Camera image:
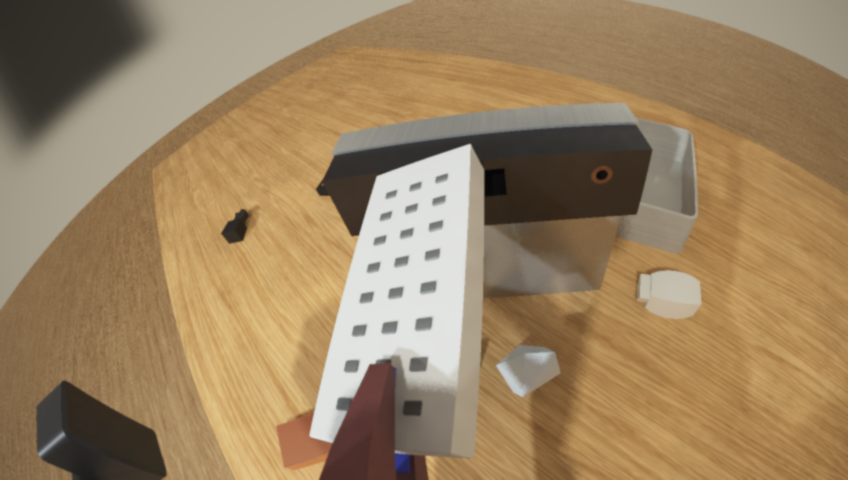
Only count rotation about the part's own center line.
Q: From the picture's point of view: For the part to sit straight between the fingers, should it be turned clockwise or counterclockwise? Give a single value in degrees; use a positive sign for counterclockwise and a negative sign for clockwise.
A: -15
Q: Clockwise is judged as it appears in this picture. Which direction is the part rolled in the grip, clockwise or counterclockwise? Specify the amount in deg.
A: counterclockwise, 15°
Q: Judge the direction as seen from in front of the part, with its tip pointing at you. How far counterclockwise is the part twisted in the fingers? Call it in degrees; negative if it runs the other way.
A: -15
